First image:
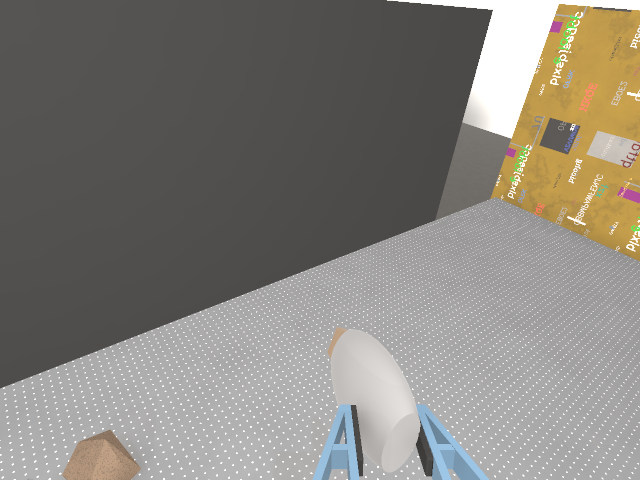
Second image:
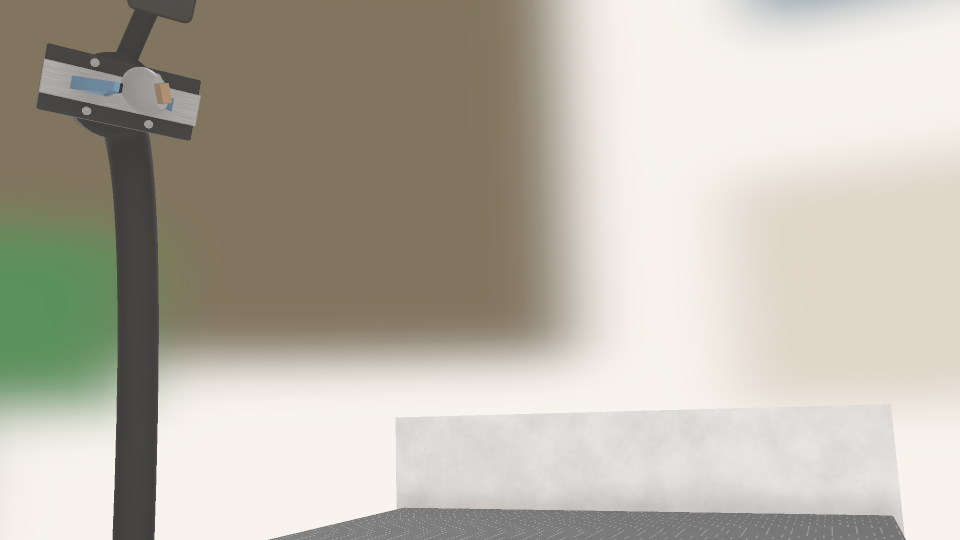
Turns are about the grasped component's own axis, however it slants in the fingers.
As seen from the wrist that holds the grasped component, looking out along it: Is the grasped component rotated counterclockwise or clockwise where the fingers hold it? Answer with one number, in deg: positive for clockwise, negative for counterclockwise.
20.8
